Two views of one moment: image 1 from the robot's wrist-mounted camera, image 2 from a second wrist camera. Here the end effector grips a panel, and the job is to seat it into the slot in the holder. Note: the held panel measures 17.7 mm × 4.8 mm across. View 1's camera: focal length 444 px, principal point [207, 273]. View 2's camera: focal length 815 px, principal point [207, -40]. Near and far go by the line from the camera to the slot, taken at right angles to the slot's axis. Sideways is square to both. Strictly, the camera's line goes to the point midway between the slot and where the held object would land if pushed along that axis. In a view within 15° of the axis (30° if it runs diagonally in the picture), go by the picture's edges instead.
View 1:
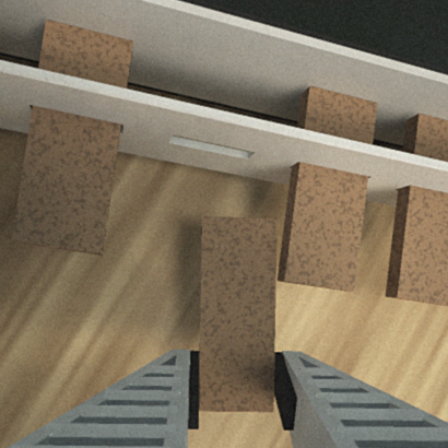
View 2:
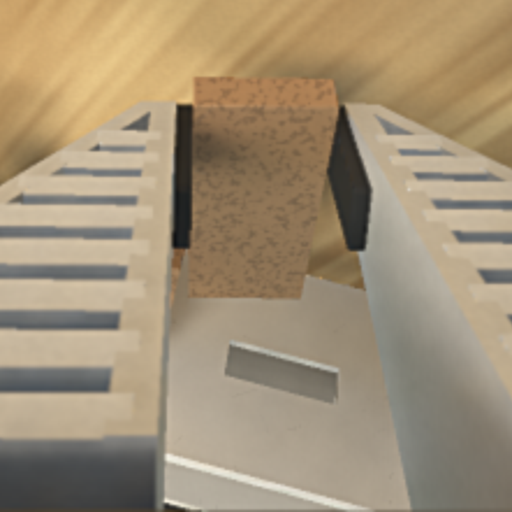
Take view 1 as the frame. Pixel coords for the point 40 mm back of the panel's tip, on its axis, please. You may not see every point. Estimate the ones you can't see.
[235, 384]

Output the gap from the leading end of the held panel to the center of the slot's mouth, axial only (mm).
13.8 mm

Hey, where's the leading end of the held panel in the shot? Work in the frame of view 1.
[238, 218]

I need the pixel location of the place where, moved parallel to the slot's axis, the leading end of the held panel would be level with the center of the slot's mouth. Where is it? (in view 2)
[229, 323]

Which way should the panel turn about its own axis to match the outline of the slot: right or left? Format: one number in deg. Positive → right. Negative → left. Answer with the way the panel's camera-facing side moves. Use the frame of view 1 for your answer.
11

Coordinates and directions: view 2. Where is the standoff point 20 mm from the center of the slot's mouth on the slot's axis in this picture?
[310, 315]

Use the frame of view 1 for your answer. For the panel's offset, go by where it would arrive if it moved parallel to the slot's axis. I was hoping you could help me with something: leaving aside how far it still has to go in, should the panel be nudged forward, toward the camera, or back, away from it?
forward

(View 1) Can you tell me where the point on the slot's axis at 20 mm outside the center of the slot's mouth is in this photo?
[199, 235]

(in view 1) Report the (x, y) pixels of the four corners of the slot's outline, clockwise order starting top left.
[172, 134], [255, 152], [247, 159], [169, 143]

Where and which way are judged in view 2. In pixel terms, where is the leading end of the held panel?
[243, 284]

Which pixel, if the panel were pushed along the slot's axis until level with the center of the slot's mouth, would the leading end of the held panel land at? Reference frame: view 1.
[246, 162]

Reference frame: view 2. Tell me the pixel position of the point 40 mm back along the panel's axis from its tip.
[261, 122]

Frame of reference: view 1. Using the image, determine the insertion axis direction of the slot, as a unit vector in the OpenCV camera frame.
[0.14, -0.99, 0.04]

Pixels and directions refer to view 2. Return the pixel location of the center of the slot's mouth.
[282, 371]

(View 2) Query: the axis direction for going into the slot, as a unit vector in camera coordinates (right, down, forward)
[-0.15, 0.74, 0.65]

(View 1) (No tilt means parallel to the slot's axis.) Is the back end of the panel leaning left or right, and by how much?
Right, 7°

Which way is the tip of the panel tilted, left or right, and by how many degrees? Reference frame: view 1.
Left, 7 degrees

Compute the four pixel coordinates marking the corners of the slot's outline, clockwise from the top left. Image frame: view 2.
[230, 339], [339, 368], [337, 405], [224, 375]

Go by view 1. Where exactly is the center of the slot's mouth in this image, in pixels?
[212, 147]

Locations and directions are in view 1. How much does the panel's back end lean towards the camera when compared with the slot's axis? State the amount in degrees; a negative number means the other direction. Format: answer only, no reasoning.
-2
